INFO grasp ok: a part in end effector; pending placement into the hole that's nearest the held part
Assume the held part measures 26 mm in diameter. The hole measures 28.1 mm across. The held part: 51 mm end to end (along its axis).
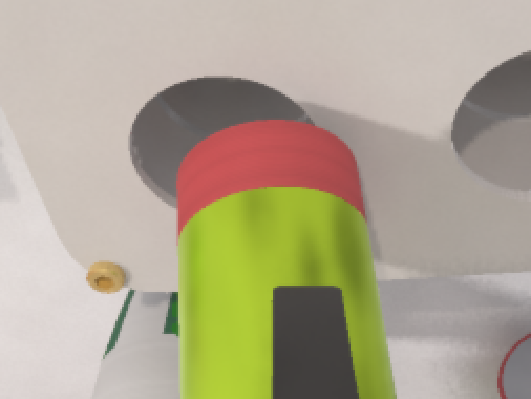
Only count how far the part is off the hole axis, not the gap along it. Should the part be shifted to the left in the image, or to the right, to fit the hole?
It should be shifted to the left.
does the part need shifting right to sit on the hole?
no
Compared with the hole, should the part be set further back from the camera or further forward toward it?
Further forward
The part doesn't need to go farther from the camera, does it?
No, it doesn't.
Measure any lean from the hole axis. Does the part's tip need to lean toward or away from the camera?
It needs to lean away from the camera.
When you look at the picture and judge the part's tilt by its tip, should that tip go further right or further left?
The tip should go further right.
